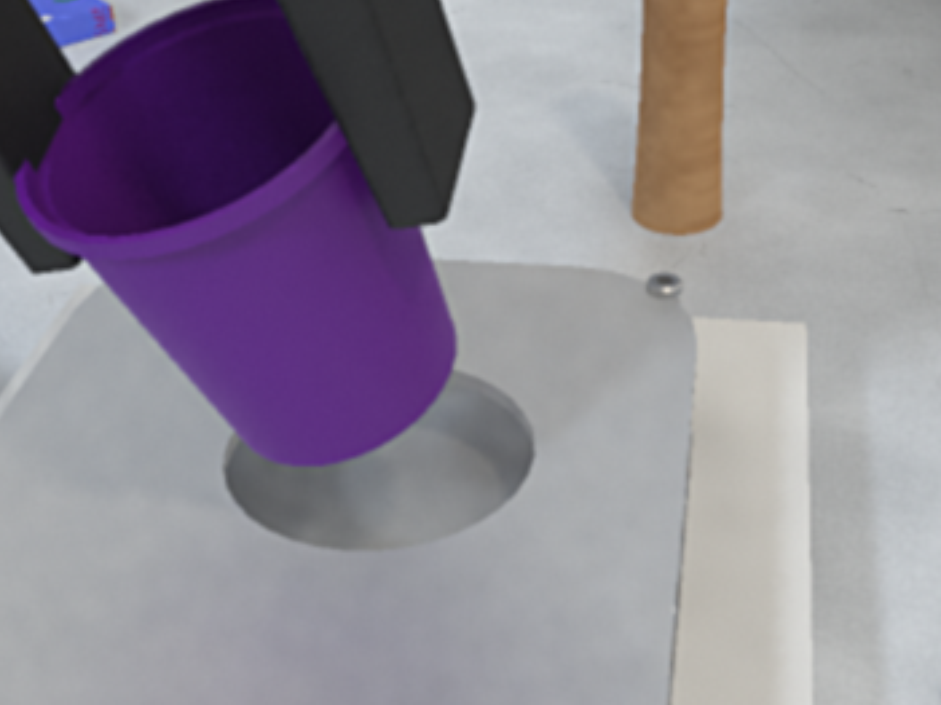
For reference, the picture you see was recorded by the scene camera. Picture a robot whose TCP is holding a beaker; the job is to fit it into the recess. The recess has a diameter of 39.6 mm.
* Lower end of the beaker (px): (343, 370)
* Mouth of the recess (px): (379, 449)
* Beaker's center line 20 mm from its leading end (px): (274, 250)
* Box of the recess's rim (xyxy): [223, 362, 535, 551]
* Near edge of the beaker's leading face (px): (357, 457)
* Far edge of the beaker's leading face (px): (330, 293)
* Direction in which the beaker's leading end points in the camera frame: [0.30, 0.65, 0.70]
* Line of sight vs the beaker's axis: 49°
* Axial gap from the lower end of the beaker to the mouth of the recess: 0.0174 m
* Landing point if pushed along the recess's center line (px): (355, 488)

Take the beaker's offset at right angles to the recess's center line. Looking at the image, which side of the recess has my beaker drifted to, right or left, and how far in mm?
Left, 3.5 mm

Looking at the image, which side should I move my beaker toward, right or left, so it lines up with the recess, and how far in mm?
Right, 3.5 mm

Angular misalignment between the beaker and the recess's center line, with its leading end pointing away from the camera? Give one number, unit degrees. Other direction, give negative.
10

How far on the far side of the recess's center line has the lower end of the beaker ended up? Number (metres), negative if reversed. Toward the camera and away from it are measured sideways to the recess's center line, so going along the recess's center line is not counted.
-0.0075

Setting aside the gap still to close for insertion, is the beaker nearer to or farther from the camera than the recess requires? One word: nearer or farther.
nearer

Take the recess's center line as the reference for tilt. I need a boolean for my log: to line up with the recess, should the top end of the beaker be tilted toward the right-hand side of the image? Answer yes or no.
yes

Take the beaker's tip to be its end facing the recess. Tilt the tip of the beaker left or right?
Left
